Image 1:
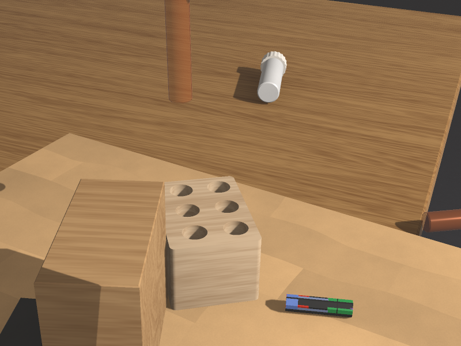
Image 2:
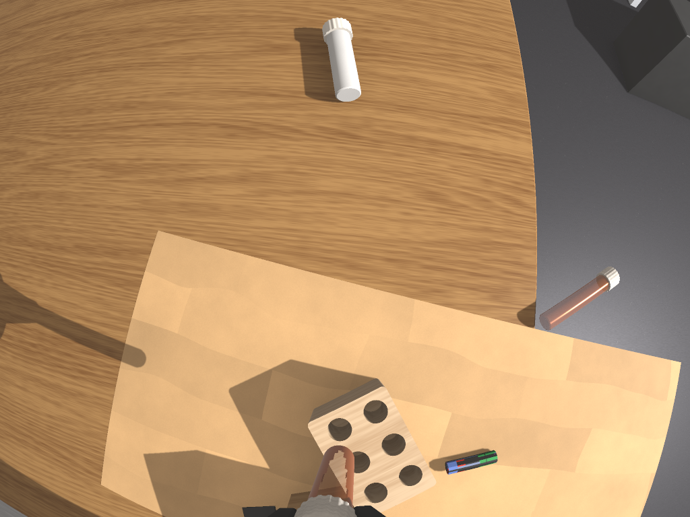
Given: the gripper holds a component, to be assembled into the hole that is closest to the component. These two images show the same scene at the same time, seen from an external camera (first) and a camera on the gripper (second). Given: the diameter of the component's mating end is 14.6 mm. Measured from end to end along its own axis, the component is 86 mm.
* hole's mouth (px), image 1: [181, 190]
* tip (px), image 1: [180, 100]
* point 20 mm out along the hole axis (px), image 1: [180, 163]
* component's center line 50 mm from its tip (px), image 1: [177, 19]
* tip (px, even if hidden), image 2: [338, 459]
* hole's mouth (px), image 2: [339, 429]
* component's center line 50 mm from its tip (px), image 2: [331, 496]
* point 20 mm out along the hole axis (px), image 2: [339, 438]
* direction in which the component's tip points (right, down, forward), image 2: [0.03, 0.25, 0.97]
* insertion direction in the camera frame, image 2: [-0.01, 0.19, 0.98]
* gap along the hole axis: 6.40 cm
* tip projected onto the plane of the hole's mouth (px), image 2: [339, 427]
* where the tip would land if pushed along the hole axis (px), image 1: [181, 189]

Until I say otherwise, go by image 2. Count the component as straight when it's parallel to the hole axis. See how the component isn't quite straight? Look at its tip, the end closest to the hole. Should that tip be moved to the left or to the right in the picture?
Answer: Left

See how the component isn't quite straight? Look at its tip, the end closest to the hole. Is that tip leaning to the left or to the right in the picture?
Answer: Right

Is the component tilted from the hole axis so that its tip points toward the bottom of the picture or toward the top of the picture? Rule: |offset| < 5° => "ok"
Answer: ok

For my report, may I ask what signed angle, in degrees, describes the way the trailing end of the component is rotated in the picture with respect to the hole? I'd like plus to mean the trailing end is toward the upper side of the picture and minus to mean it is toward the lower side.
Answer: +3°

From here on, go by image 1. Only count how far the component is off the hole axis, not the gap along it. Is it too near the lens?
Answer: No

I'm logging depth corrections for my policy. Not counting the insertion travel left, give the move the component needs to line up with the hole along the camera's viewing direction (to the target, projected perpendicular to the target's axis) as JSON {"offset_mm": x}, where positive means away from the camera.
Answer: {"offset_mm": -1.5}
